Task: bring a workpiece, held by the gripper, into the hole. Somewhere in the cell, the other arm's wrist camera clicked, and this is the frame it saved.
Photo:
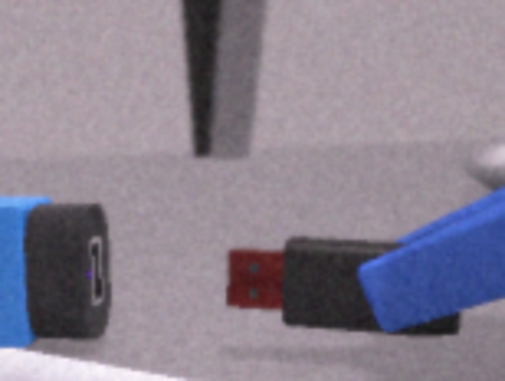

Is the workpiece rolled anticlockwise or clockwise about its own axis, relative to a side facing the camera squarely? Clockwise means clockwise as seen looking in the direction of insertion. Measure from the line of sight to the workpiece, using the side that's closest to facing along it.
anticlockwise

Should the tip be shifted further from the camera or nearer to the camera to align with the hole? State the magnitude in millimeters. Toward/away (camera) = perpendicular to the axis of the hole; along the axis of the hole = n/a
Hard to tell from this view: probably between 1.0 mm nearer and 9.0 mm further. I'd look again from closer, or from another side.

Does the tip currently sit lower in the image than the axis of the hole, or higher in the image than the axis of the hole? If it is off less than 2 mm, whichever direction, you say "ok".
ok

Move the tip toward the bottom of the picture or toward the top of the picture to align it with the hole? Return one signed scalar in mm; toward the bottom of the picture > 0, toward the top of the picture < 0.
-0.9

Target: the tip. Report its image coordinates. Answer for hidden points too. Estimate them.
(229, 276)

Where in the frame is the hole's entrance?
(96, 270)

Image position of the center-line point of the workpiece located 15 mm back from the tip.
(301, 281)

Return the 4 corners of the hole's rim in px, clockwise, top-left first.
(91, 243), (99, 240), (101, 297), (94, 301)

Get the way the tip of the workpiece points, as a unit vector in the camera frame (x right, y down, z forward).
[-0.93, -0.07, 0.35]

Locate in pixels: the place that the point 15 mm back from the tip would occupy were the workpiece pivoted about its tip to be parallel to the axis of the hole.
(301, 277)

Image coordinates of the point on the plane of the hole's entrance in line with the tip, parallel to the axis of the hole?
(91, 275)
